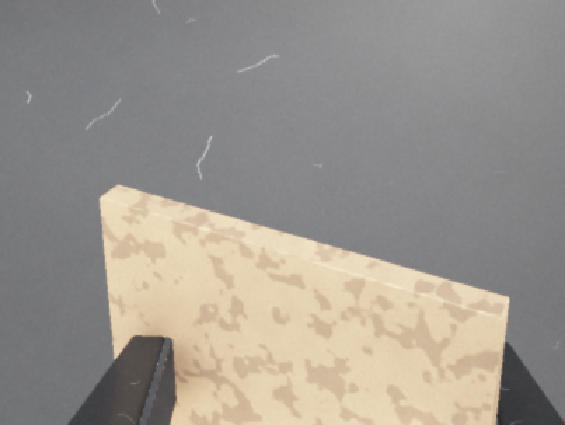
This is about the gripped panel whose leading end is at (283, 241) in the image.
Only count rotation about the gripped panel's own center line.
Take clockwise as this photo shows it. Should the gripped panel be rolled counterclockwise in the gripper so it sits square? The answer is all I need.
Yes
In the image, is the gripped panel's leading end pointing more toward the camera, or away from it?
Toward
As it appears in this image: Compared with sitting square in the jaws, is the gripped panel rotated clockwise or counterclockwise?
Clockwise
